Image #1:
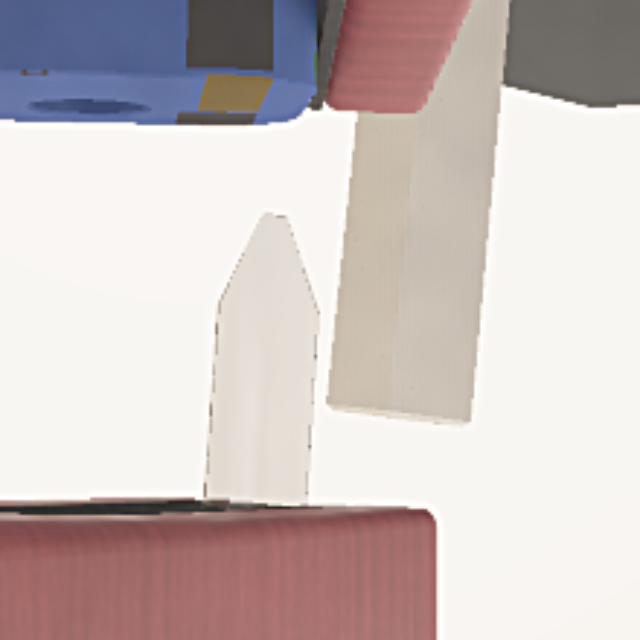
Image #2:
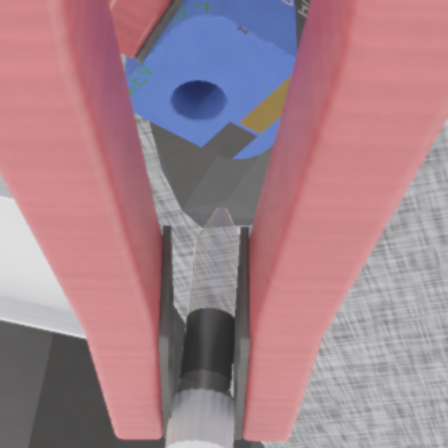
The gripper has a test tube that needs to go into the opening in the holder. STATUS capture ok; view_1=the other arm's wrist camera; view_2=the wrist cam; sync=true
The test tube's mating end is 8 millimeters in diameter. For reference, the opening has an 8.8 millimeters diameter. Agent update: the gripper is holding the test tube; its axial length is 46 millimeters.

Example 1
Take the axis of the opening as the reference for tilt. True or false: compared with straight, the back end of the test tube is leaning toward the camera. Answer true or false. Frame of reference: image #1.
false

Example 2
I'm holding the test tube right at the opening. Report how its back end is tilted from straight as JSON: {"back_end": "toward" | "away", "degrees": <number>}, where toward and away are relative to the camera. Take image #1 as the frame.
{"back_end": "away", "degrees": 2}

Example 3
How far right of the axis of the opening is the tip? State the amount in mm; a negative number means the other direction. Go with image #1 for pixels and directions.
+14

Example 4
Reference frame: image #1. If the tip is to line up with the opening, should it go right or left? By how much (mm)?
left, 14 mm

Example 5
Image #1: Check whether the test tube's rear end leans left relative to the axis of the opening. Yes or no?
yes

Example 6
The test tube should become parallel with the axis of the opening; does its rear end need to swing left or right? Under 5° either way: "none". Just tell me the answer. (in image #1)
none

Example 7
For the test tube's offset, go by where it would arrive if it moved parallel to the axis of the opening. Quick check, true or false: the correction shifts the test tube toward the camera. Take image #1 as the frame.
True

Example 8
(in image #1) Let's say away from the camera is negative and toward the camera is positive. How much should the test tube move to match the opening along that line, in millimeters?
+14 mm

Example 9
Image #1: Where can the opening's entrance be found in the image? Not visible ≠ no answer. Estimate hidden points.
(88, 108)

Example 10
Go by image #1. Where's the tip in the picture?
(274, 215)

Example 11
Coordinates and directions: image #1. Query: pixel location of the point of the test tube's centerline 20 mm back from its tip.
(256, 474)

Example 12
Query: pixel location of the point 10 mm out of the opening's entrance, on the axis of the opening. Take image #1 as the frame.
(84, 245)

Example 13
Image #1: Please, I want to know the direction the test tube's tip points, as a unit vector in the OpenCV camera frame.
[0.08, -0.98, 0.18]

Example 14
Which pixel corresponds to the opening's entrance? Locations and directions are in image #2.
(198, 101)

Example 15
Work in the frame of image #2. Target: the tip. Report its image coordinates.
(222, 210)

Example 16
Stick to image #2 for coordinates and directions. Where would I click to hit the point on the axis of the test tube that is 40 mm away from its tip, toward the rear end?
(201, 419)

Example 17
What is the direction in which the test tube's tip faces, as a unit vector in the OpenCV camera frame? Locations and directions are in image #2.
[0.08, -0.86, 0.51]

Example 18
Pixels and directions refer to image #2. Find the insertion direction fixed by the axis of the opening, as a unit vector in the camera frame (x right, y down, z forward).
[0.01, -0.86, 0.51]

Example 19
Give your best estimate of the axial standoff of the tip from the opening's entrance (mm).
6 mm

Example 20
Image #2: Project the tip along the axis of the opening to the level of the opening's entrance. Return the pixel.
(222, 181)

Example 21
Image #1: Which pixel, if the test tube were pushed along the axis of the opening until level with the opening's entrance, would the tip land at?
(275, 135)
